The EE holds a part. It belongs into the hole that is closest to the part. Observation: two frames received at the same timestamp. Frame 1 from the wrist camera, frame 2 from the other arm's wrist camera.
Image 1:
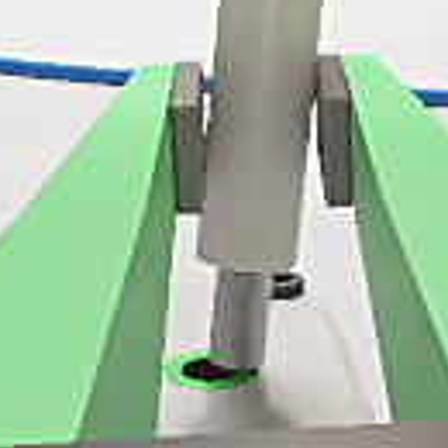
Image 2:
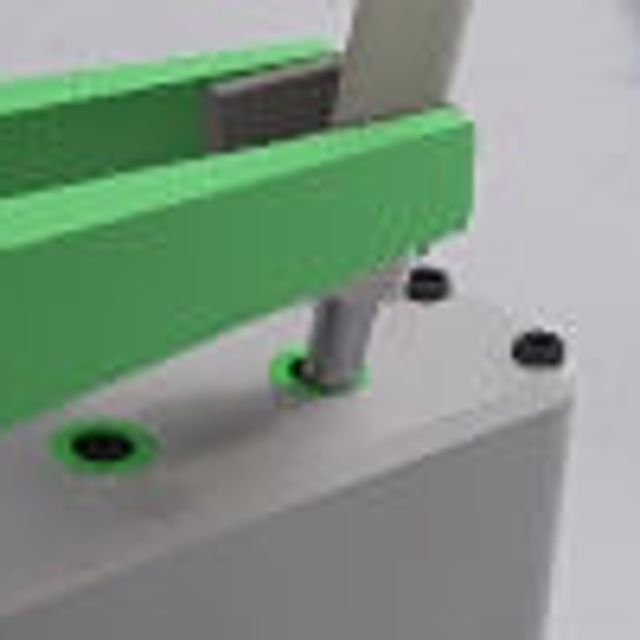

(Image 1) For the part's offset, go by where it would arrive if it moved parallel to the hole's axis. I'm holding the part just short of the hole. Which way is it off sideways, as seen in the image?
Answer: Right.
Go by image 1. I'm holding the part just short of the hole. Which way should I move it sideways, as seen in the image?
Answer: Left.
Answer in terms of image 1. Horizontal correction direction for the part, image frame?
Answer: left
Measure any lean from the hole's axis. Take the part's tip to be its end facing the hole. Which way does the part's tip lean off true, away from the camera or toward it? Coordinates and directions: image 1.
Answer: Toward
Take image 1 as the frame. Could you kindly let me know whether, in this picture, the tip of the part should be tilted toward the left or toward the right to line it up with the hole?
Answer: The tip should be tilted toward the right.
